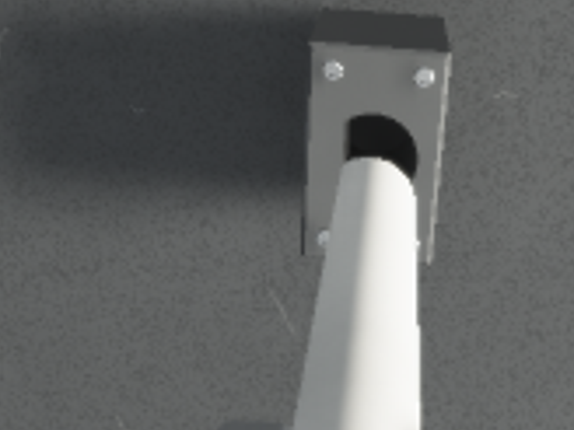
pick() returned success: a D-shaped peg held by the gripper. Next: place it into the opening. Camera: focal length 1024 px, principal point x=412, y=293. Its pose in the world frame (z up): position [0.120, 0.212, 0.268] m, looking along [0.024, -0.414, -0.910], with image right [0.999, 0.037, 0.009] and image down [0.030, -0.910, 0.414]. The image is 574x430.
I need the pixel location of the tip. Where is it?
x=367, y=202
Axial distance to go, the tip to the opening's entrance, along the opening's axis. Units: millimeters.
Hard to tell from this far: roughly 16 to 40 mm. A closer look would help.
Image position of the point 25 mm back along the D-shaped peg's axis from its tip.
x=362, y=249
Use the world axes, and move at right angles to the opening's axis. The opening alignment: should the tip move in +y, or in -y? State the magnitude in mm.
0.0 mm
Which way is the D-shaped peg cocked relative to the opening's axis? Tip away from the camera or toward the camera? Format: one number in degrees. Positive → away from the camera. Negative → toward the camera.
0
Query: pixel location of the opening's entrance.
x=371, y=159
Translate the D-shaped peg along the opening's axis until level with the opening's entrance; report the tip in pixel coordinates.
x=371, y=158
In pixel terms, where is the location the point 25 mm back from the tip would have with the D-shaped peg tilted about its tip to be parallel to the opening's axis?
x=363, y=249
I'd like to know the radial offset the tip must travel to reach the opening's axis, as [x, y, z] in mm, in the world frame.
[0.0, 0.0, 0.0]
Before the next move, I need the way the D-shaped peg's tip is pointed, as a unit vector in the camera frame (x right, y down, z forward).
[-0.01, -0.41, 0.91]
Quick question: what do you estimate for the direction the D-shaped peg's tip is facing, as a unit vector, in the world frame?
[0.00, 0.00, -1.00]
